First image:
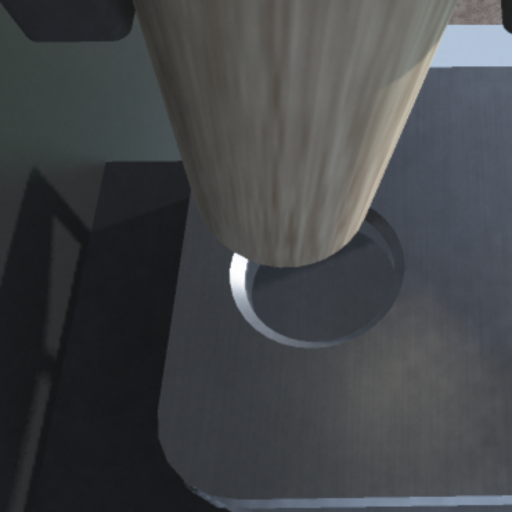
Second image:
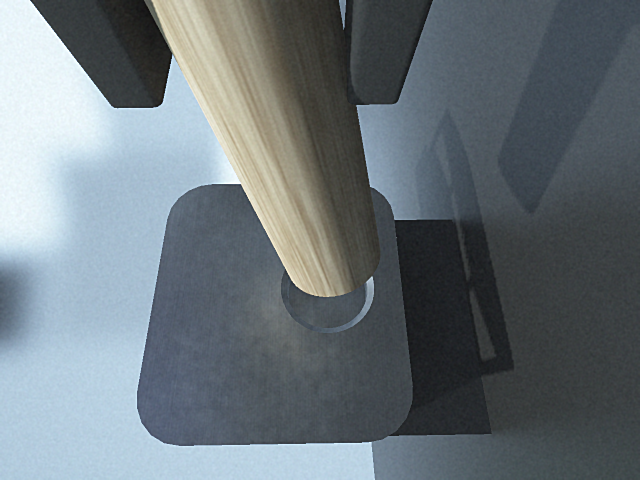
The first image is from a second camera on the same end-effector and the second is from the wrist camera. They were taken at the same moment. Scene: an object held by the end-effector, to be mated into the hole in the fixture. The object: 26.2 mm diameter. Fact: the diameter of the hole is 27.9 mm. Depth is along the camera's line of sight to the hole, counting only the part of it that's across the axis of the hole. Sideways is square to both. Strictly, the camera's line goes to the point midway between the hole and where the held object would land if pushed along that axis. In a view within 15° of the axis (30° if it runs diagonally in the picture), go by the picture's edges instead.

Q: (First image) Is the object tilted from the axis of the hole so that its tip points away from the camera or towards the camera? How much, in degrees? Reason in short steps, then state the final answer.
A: Tip at (283, 182)
30 mm back along its center line: (288, 90)
If it were straight, that would be at (229, 25)
The difference has a component of 65.5 px towards the camera
At about 6.82 px/mm, that's 65.5 / 6.82 = 9.6 mm
Its tail end leans asin(9.6 / 30) = 19° that way, so its tip points away from the camera
So: away, 19°
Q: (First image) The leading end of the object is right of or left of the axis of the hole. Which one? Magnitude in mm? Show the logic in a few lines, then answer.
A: Tip at (283, 182), hole at (317, 267)
Gap along the axis ≈ 26.6 mm
Pushed straight in, it lands at (313, 267)
Its miss has a component of 4.4 px left
Scale that way ≈ 5.5 px/mm
Offset = 4.4 / 5.5 = 0.8 mm
So: left, 0.8 mm
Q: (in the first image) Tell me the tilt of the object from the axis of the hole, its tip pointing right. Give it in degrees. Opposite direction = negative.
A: -7
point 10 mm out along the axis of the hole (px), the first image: (308, 239)
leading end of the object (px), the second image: (332, 255)
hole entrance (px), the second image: (327, 286)
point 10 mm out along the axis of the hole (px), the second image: (328, 276)
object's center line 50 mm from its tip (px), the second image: (272, 78)
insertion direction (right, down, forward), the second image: [0.00, 0.40, 0.92]
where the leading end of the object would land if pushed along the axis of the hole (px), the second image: (329, 286)
